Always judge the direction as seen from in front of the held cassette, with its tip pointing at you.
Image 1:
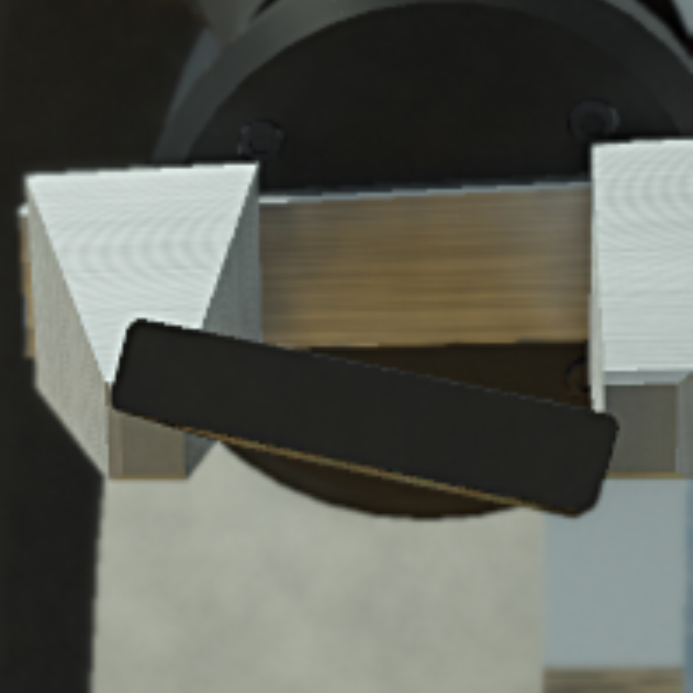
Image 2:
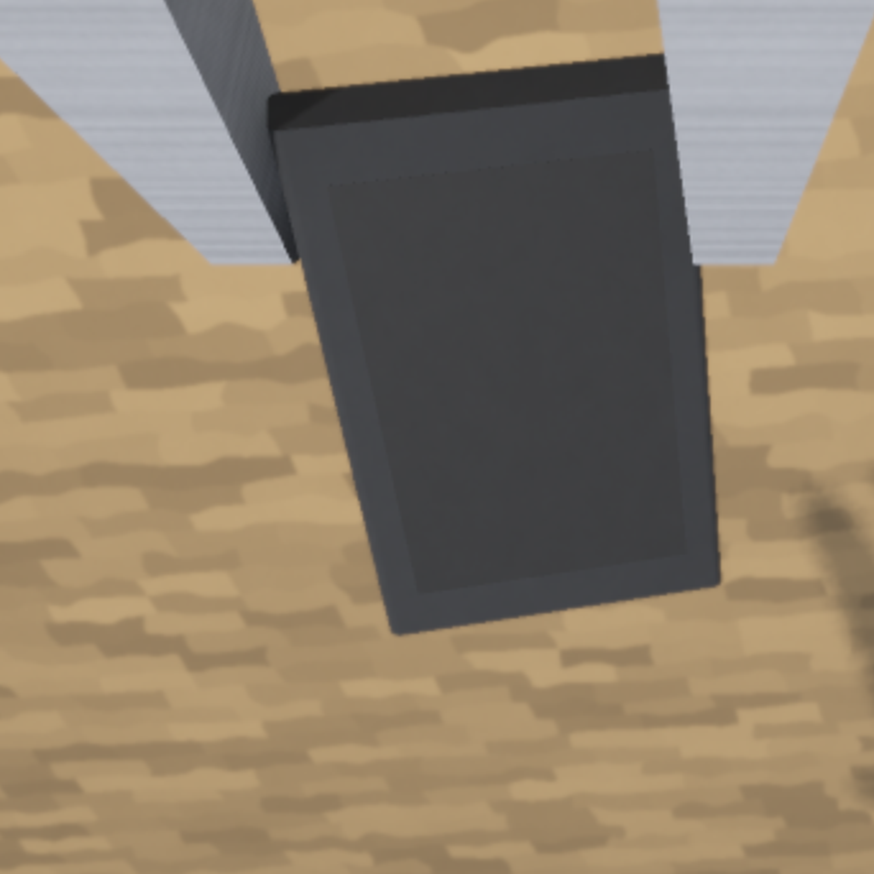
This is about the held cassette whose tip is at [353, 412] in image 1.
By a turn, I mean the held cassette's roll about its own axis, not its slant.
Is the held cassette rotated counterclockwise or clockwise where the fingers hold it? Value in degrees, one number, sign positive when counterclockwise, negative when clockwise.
-14
